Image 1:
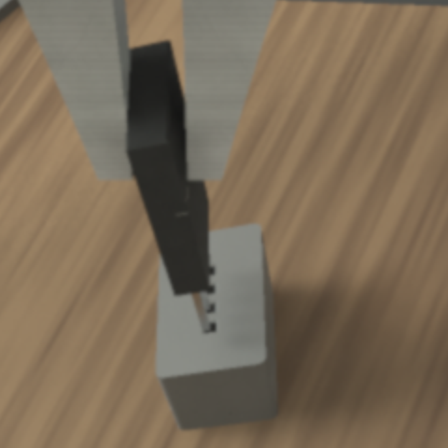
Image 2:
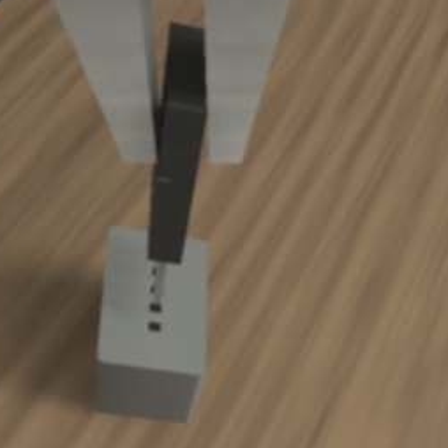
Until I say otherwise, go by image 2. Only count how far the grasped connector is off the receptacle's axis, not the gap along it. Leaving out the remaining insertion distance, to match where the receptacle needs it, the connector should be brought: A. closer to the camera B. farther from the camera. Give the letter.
A

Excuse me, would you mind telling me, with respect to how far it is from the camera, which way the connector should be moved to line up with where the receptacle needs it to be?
Nearer the camera

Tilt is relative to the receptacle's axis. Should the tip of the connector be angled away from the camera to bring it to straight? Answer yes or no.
yes

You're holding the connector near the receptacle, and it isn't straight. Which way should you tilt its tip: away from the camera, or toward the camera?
away
